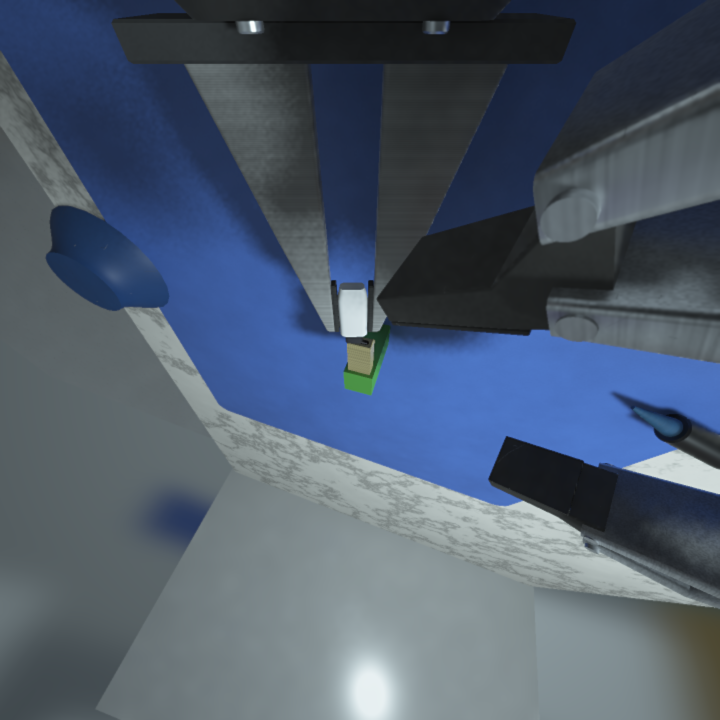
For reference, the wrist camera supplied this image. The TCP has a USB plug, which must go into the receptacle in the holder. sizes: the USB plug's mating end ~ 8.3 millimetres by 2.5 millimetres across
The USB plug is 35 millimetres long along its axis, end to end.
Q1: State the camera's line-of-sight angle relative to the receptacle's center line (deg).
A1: 41.5 degrees
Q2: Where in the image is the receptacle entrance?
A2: [360, 341]
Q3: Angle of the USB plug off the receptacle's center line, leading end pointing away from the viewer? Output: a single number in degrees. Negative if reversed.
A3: 1.6
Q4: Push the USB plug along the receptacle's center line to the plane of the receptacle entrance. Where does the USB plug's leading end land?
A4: [354, 345]
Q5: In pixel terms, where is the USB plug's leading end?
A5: [354, 341]
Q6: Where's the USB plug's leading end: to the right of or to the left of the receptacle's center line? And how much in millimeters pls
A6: Left, 3.3 mm
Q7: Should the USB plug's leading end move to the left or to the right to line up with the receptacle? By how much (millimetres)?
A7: Right, 3.3 mm
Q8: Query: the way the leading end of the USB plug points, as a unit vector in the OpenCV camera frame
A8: [0.01, 0.59, 0.81]
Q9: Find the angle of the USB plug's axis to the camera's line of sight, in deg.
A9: 39.8 degrees
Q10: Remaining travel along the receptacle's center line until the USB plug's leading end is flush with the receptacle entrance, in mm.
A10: 2.7 mm
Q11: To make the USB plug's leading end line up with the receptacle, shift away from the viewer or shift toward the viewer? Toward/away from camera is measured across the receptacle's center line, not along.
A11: Away
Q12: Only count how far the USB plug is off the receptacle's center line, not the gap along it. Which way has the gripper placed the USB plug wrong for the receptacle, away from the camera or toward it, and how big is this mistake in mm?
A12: Toward the camera, 2.7 mm.
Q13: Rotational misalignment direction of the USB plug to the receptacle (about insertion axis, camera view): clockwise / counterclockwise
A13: counterclockwise
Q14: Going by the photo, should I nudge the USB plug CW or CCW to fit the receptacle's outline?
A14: Nudge it 17.3° CW.
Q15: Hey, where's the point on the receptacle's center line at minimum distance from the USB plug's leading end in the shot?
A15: [360, 337]
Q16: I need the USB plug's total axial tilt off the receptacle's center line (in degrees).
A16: 1.6 degrees
